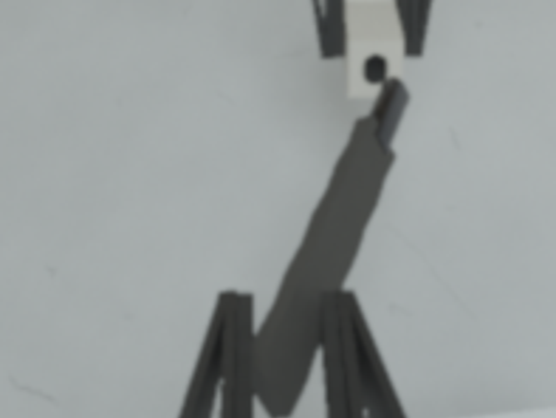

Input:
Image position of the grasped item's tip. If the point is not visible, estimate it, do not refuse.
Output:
(396, 90)
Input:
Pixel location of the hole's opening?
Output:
(375, 69)
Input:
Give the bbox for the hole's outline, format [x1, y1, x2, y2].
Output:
[363, 54, 387, 84]
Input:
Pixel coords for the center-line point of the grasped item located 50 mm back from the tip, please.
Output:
(319, 270)
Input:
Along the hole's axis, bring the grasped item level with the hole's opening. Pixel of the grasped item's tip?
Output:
(392, 69)
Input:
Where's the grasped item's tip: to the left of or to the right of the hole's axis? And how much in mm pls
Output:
Right, 3.4 mm
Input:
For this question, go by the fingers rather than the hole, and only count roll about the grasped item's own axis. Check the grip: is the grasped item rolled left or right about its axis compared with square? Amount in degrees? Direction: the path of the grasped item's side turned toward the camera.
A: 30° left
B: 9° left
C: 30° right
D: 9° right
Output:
A
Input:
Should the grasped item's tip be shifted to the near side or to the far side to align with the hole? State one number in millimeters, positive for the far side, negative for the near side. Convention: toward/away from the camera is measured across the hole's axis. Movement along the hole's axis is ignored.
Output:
-0.8
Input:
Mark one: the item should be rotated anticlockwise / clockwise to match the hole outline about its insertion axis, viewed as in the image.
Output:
clockwise
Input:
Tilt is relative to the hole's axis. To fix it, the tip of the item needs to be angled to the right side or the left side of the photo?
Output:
It needs to be angled to the left side.
